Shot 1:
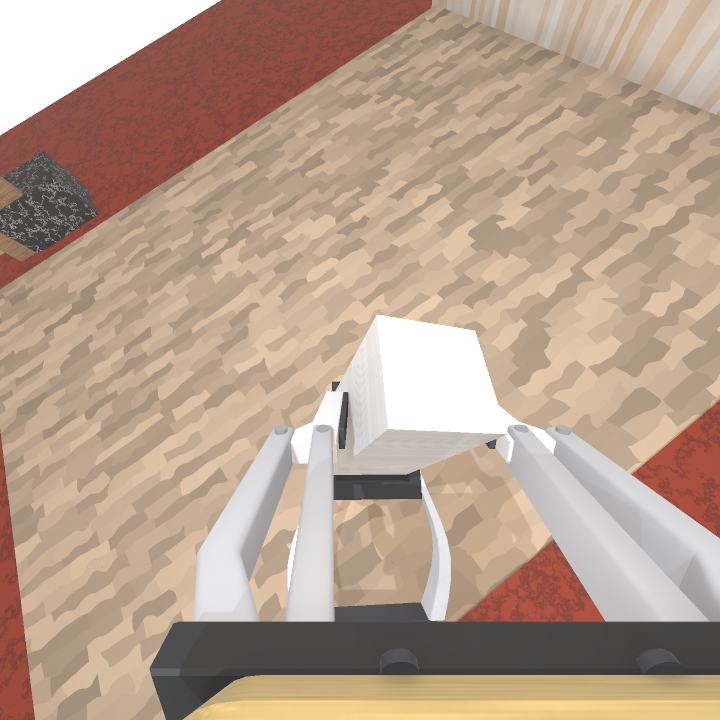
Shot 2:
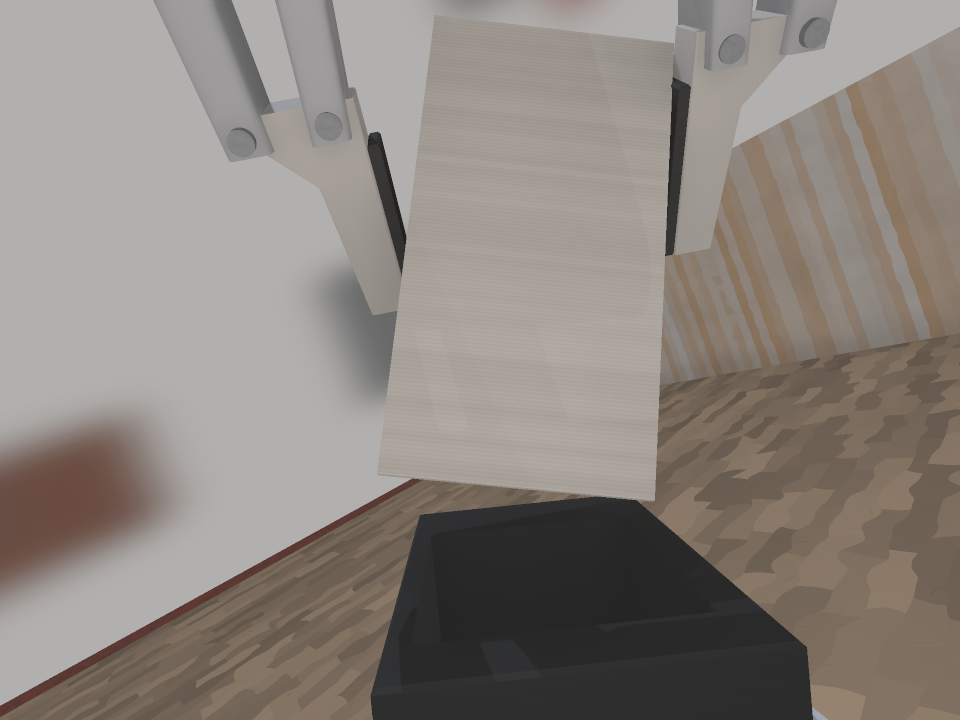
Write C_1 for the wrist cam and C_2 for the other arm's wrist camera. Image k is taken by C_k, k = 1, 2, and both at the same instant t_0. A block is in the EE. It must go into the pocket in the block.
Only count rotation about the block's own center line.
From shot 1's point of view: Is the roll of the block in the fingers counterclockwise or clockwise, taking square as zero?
Counterclockwise
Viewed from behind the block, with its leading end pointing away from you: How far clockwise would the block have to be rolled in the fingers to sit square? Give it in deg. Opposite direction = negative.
2.9
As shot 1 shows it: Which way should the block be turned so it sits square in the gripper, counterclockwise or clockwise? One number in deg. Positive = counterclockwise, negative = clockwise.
-2.9
